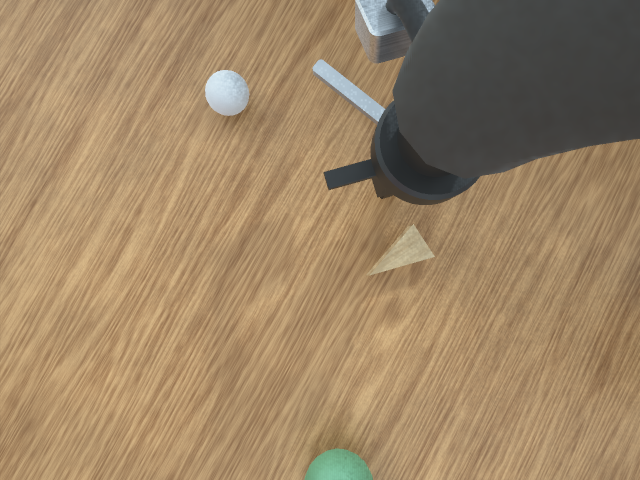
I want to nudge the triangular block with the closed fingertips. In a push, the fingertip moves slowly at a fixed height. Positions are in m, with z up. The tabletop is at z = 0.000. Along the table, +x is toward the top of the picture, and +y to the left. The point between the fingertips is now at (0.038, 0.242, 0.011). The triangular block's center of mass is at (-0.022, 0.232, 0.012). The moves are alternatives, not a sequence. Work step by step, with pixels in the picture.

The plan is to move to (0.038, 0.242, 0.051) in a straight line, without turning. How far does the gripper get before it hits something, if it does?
Path of the gripper's tip: (391, 189) to (399, 179)
Height above the table: 0.011 m to 0.051 m
Nothing is in the way.
Answer: All the way

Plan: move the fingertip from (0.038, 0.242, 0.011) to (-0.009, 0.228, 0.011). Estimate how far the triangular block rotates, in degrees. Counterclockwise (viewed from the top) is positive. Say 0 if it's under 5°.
Center of mass: (402, 252)
Path: (391, 189) to (406, 239)
Looking along the push, its line passes 0.007 m left of the center of mass.
Pushing on the left turns it clockwise.
Answer: -23

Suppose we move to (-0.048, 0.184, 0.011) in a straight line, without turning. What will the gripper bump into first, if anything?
Path of the gripper's tip: (391, 189) to (455, 281)
Height above the table: 0.011 m to 0.011 m
After 0.033 m, a finger hits the triangular block at (413, 224).
Answer: The triangular block

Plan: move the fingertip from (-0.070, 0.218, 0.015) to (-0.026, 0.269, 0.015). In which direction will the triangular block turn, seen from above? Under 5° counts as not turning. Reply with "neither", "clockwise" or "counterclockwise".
Center of mass: (402, 252)
Path: (419, 306) to (362, 256)
Looking along the push, its line passes 0.027 m left of the center of mass.
Pushing on the left turns it clockwise.
Answer: clockwise

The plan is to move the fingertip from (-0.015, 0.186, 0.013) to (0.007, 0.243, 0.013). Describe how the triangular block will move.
Center of mass: (402, 252)
Path: (453, 245) to (390, 221)
Looking along the push, its line passes 0.023 m right of the center of mass.
Pushing on the right turns it counterclockwise.
Answer: It slides, and turns counterclockwise by about 35° (seen from above).
